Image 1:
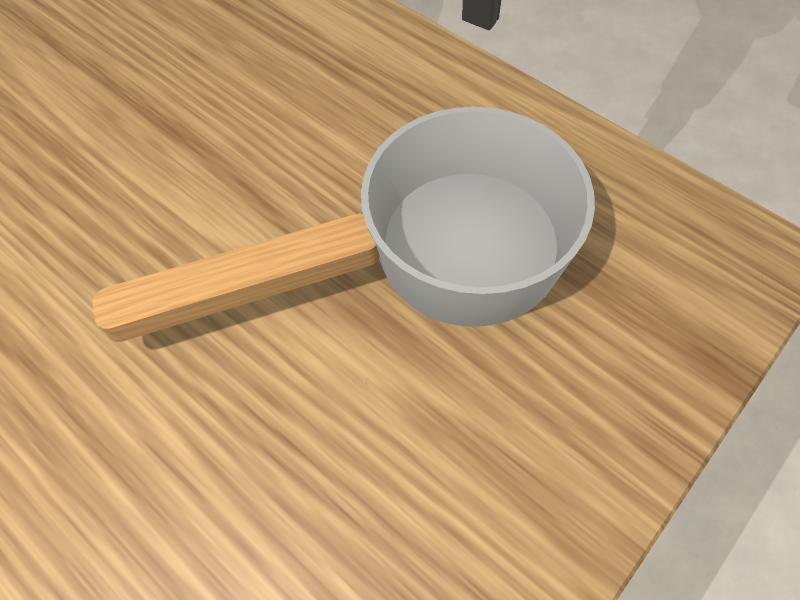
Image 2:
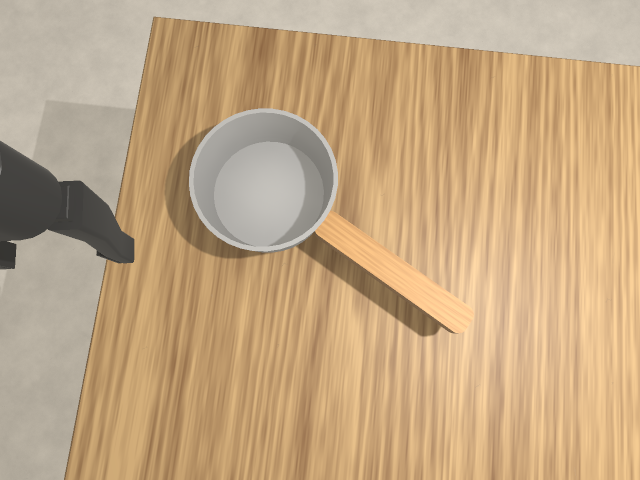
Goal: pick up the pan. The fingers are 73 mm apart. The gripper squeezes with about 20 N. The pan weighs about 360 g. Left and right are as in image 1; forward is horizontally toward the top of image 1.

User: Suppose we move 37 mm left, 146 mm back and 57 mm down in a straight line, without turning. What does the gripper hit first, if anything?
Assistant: The pan
